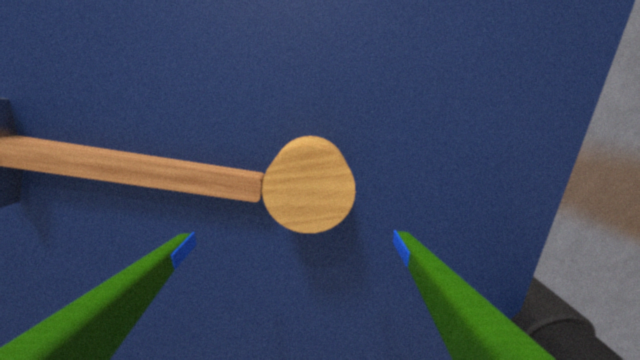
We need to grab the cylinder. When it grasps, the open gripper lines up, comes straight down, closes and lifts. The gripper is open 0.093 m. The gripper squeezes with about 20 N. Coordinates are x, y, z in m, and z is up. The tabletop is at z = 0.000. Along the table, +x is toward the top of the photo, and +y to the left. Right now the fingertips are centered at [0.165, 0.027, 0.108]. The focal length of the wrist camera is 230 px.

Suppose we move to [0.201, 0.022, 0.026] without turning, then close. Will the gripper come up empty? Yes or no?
Yes

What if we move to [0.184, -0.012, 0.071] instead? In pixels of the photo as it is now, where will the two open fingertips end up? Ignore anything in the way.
[286, 175] and [440, 174]

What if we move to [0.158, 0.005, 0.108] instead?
[244, 250] and [436, 248]

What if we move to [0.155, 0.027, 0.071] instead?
[227, 219] and [373, 218]
